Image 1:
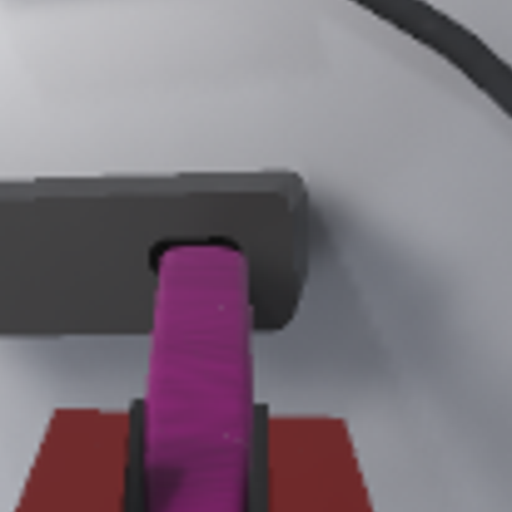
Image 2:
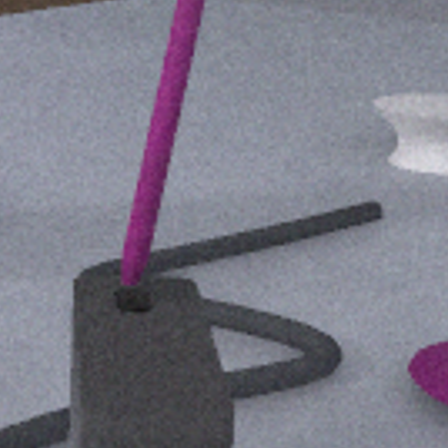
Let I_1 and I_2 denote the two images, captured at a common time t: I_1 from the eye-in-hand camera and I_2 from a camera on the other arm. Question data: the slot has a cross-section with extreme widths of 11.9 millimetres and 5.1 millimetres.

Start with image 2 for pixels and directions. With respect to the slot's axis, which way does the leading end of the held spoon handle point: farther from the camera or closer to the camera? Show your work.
If it were straight, the held spoon handle would be seen about 74° from end-on
It's seen about 80° from end-on
Its back end leans 80 - 74 = 6° farther from the camera, so its leading end points closer to the camera
Final answer: Closer

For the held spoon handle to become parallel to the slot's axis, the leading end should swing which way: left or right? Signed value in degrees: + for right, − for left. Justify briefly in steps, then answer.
Leading end at (129, 281)
30 mm back along its center line: (175, 71)
If it were straight, that would be at (136, 69)
The difference has a component of 38.9 px right
At about 7.34 px/mm, that's 38.9 / 7.34 = 5.3 mm
Its back end leans asin(5.3 / 30) = 10° that way, so its leading end points left
Final answer: +10

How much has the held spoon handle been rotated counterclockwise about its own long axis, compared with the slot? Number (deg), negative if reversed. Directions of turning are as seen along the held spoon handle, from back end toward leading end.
-4

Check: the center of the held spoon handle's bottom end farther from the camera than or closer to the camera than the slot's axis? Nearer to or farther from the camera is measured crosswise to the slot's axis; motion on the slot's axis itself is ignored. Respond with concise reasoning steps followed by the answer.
Leading end at (129, 281), slot at (133, 300)
Gap along the axis ≈ 2.4 mm
Pushed straight in, it lands at (129, 297)
Its miss has a component of 2.7 px farther from the camera
Scale that way ≈ 2.04 px/mm
Offset = 2.7 / 2.04 = 1.3 mm
Final answer: Farther
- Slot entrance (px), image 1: (195, 258)
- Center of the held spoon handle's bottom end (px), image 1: (204, 255)
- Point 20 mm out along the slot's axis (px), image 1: (177, 277)
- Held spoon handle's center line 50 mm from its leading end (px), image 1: (199, 405)
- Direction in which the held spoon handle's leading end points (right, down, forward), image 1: [0.00, -0.35, 0.94]
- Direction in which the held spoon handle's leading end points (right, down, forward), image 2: [-0.21, 0.97, 0.11]
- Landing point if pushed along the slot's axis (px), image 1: (206, 253)

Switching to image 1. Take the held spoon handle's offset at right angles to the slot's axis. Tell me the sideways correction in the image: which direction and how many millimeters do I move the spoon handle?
Left, 1.3 mm

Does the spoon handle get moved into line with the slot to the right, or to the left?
left
